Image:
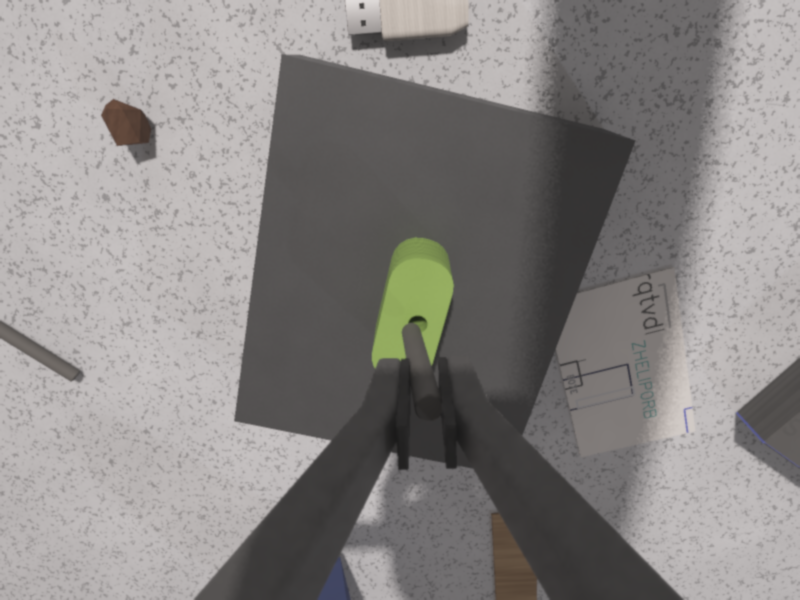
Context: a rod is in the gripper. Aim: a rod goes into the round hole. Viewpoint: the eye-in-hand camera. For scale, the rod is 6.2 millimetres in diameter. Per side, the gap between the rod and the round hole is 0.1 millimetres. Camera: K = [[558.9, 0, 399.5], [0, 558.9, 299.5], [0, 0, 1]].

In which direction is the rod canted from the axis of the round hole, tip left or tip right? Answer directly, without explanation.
left
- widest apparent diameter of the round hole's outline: 20 px
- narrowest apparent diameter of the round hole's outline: 18 px
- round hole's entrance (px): (417,324)
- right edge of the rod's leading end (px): (420,331)
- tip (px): (411,331)
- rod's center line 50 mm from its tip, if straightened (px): (410,424)
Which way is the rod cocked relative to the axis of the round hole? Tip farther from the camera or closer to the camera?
farther
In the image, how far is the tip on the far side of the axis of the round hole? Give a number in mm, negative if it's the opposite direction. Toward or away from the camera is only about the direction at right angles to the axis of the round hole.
1
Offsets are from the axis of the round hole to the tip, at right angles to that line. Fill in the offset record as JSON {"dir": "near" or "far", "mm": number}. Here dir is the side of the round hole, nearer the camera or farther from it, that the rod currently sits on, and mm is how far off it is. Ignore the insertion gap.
{"dir": "far", "mm": 1}
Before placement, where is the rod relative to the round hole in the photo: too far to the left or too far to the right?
It's too far to the left.
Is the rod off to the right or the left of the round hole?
It's off to the left.
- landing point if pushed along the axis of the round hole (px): (411,326)
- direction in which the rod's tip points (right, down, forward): [-0.04, -0.20, 0.98]
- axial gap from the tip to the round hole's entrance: 4 mm
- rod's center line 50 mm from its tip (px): (424,386)
